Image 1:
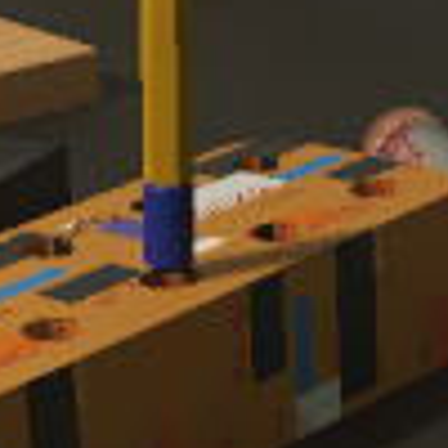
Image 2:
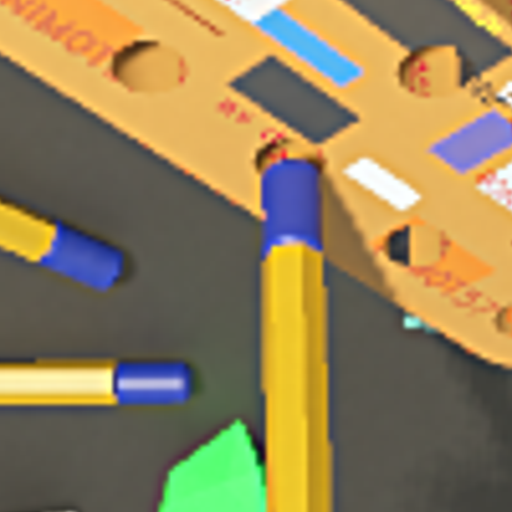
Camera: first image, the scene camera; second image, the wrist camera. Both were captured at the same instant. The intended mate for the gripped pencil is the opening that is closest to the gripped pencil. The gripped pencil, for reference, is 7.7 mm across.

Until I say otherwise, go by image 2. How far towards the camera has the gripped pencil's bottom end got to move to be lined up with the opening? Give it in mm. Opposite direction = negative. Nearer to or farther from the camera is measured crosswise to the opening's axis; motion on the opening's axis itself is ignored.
0.0
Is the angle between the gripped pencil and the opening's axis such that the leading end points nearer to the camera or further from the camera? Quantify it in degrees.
Nearer, 3°
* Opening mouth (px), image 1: (170, 278)
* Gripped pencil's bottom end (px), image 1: (169, 267)
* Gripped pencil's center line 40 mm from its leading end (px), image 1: (167, 5)
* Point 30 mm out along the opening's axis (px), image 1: (159, 85)
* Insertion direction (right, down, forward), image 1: [0.07, 0.92, 0.38]
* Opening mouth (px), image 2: (290, 162)
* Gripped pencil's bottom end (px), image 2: (291, 171)
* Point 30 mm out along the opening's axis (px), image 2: (288, 350)
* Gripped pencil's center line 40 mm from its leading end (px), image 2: (297, 440)
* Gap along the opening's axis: 1.6 mm
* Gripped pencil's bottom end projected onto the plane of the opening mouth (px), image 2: (291, 162)
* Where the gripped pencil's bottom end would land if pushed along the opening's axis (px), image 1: (170, 278)
